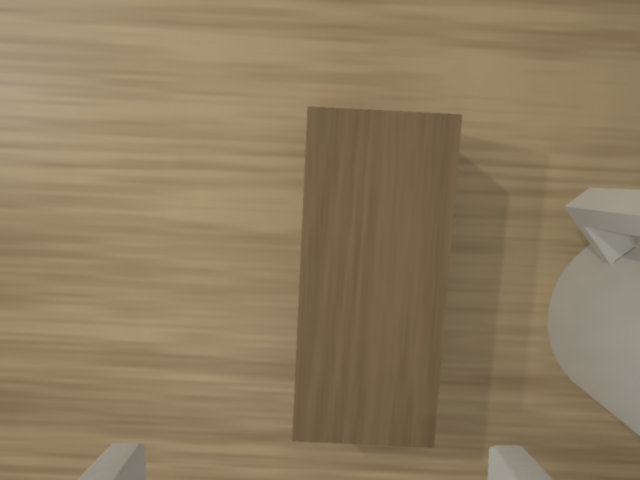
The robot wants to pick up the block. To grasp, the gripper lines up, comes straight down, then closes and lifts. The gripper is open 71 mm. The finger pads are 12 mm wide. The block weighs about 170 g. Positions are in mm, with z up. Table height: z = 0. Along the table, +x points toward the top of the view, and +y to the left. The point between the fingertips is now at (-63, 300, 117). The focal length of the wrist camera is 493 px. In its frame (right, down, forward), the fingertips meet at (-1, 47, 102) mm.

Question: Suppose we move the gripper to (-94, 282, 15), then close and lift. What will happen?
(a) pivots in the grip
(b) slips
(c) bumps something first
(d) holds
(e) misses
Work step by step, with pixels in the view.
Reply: Open fingertips: (277, 393) and (446, 394)
Their height above the table: 15 mm
Way in: clear.
The fingers overlap it by 31 mm from their tips.
Width at the pads: 50 mm
Once gripped, the pads press on it head-on.
Weight: about 170 g
Center of mass: (367, 272), 56 mm horizontally from the middle of where it's gripped
The pads can hold that.
Answer: d
